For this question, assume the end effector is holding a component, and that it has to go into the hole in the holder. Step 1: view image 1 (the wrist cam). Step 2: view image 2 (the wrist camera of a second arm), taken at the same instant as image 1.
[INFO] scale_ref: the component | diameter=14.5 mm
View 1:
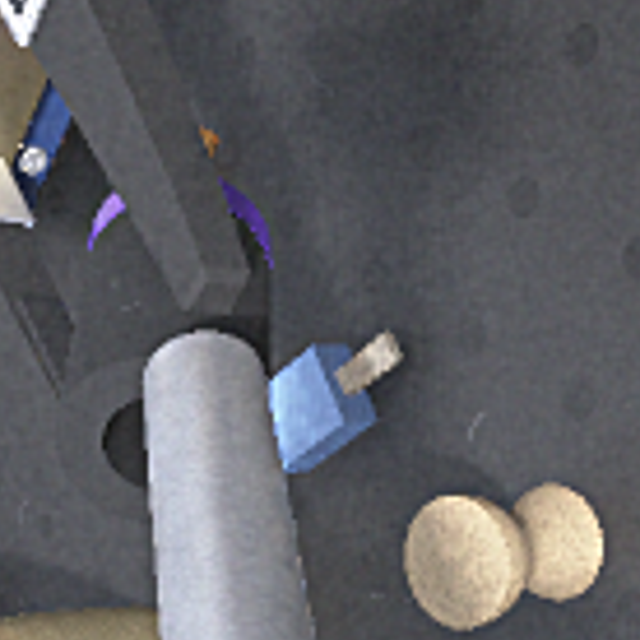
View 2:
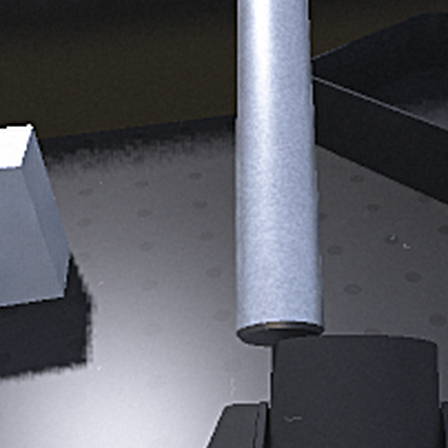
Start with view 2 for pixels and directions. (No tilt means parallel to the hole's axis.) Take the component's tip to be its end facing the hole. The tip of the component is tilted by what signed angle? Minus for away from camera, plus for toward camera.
+5.4°
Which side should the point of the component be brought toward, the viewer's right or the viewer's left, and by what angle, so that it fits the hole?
The viewer's left, 3.7°
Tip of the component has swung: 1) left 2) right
2
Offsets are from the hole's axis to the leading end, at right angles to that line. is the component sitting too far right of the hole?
no
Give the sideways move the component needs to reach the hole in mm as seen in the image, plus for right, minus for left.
+12.1 mm
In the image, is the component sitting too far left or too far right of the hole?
Left
